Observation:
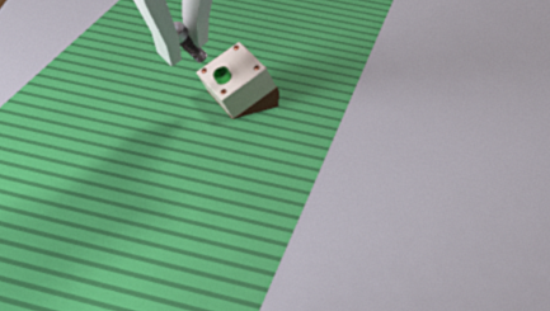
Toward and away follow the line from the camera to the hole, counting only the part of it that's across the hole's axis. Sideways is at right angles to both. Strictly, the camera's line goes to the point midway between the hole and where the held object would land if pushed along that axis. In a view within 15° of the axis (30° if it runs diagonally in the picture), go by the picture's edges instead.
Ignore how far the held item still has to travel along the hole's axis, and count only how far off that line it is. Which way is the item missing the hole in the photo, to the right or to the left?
It's missing it to the left.

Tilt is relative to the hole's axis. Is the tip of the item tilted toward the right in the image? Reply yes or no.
yes

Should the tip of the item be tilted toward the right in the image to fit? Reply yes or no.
no

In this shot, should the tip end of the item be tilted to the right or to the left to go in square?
It should be tilted to the left.
